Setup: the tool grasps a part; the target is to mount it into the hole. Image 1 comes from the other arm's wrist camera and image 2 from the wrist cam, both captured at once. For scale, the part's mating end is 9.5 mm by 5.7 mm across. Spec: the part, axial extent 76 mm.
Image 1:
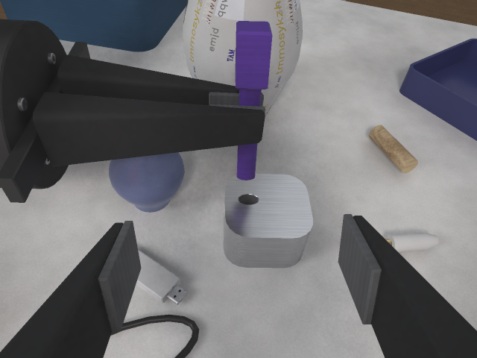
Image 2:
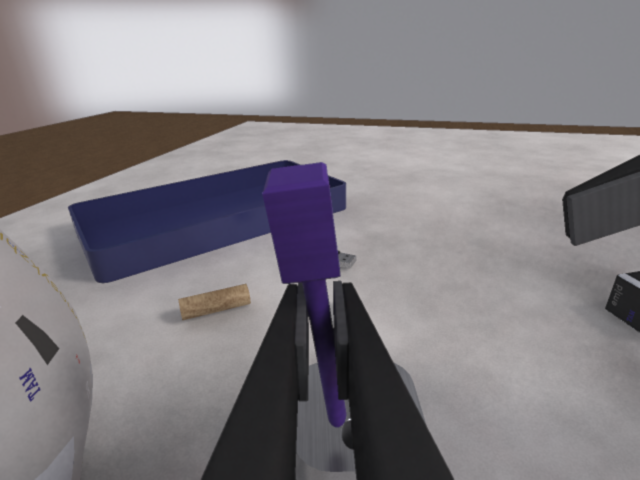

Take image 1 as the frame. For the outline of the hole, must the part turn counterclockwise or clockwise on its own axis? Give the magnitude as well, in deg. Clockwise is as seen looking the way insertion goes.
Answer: 0°
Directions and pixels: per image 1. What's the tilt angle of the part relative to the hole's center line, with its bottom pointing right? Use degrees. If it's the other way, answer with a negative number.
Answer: 3
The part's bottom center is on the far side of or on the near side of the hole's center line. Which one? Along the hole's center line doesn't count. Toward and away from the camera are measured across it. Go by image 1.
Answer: Far side
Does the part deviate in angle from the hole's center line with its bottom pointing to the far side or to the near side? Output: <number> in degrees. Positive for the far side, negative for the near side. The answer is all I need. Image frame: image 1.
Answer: -6
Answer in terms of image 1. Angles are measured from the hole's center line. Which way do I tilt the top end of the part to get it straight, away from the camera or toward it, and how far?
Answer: Toward the camera, 6 degrees
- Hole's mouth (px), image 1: (248,199)
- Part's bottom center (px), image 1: (245,177)
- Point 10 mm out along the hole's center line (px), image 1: (250,186)
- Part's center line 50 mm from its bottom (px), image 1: (250,89)
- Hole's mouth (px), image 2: (352,433)
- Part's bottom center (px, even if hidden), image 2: (337,414)
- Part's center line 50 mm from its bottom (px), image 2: (313,277)
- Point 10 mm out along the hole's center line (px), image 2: (353,411)
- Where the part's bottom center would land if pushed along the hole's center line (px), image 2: (337,440)
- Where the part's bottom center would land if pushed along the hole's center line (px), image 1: (244,191)
